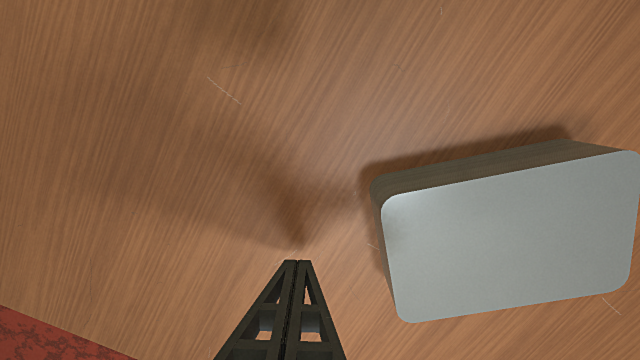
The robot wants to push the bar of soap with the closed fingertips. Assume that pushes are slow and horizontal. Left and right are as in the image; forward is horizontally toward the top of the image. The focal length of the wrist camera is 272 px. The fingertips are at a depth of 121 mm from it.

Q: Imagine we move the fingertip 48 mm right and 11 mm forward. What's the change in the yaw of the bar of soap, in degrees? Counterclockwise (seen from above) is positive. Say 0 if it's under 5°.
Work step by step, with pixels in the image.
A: The push goes from (297, 267) to (407, 247).
In the image, it goes mostly right.
The center of mass is at (488, 229). Projected to the push's height, it's at (491, 232).
The push's line passes through the center of mass.
Pushing right, through the center of mass, slides it with almost no turn.
Answer: 0
